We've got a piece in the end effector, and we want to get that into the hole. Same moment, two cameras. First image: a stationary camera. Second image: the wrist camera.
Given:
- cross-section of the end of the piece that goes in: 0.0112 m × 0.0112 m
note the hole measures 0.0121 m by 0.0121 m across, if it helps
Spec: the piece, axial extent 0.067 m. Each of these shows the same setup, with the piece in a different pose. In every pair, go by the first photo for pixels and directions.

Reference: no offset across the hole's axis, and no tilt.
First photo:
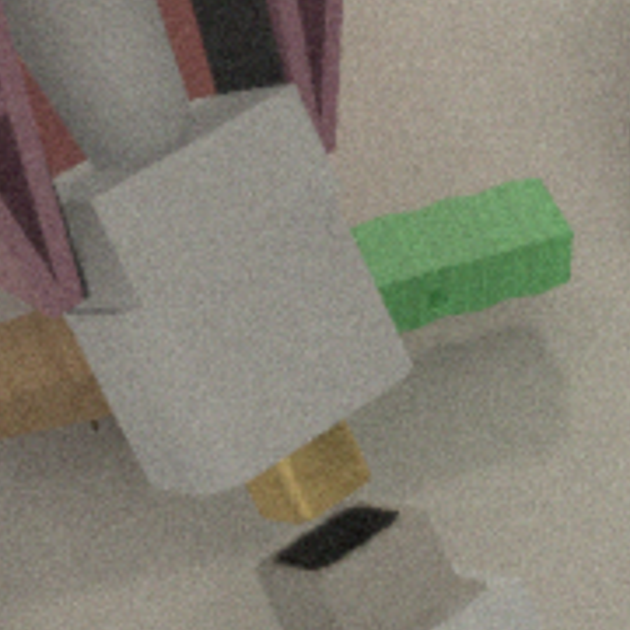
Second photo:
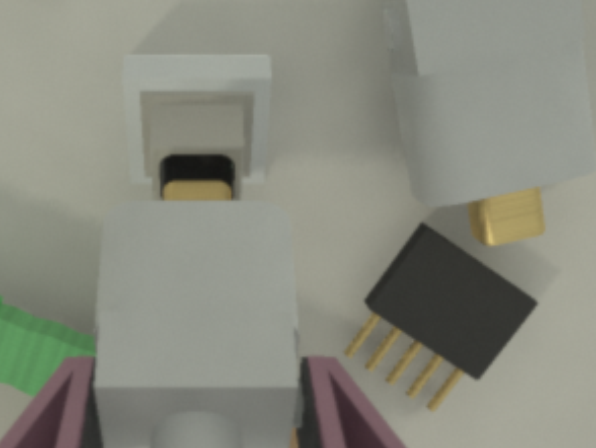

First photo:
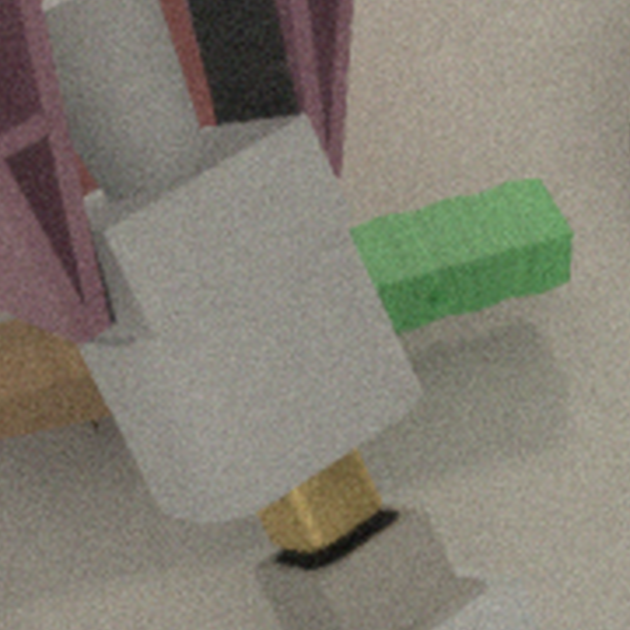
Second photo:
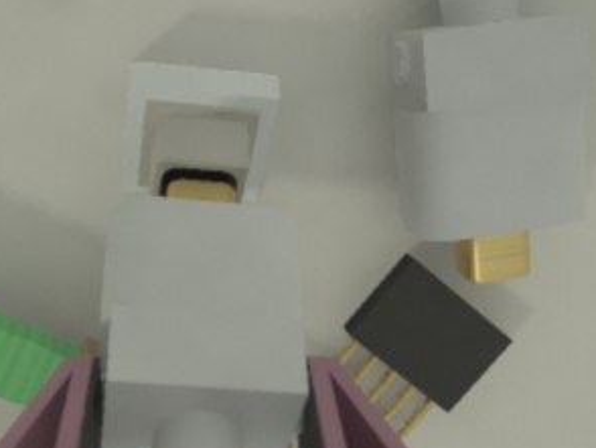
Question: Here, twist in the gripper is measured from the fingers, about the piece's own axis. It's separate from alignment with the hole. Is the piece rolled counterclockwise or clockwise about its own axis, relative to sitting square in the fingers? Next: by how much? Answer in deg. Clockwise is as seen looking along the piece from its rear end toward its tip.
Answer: clockwise, 6.8°

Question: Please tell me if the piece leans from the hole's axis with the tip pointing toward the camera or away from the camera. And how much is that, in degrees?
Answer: 0.0°

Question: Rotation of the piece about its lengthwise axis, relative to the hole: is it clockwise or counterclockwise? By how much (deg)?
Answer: 0.0°

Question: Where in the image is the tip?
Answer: (328, 525)

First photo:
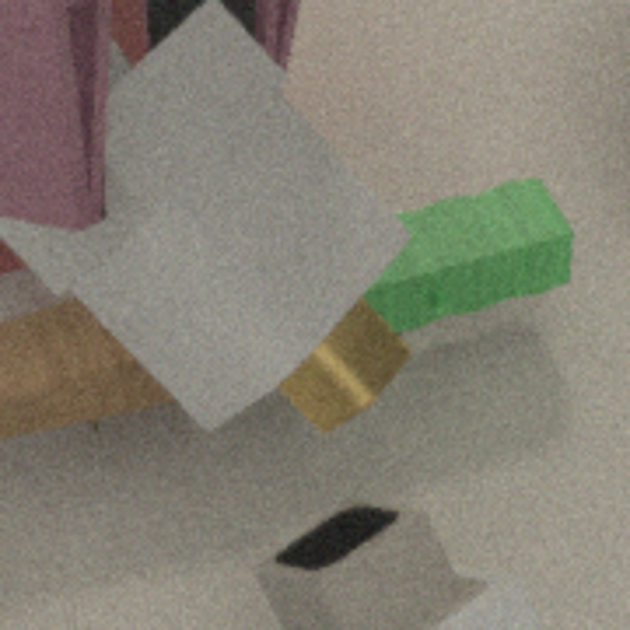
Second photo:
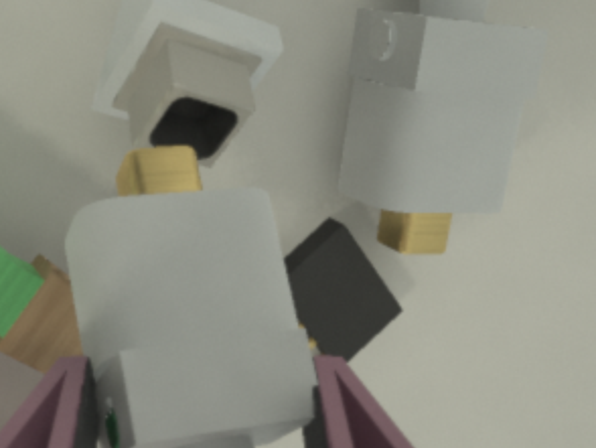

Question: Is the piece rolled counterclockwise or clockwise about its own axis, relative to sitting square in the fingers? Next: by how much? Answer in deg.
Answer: clockwise, 15.9°

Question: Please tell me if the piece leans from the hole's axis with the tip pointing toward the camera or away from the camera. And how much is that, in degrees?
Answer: toward, 7.4°

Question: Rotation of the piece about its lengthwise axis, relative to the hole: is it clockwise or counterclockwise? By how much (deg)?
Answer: counterclockwise, 15.6°

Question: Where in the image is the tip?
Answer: (368, 393)
